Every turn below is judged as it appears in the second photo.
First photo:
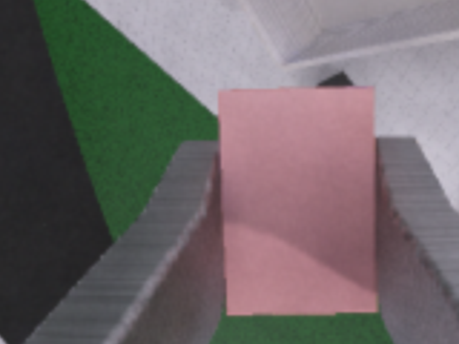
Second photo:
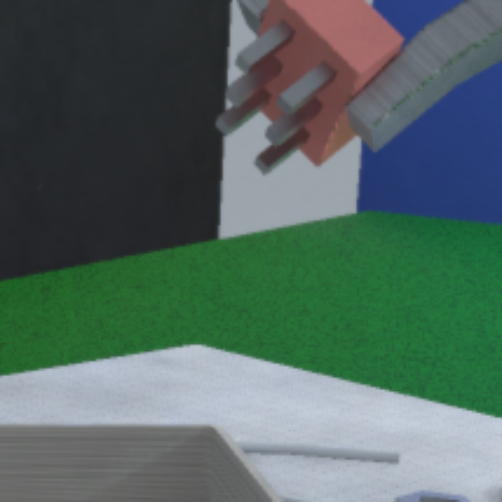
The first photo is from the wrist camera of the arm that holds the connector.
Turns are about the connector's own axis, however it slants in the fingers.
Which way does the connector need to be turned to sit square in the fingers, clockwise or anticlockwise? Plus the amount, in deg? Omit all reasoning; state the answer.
0°
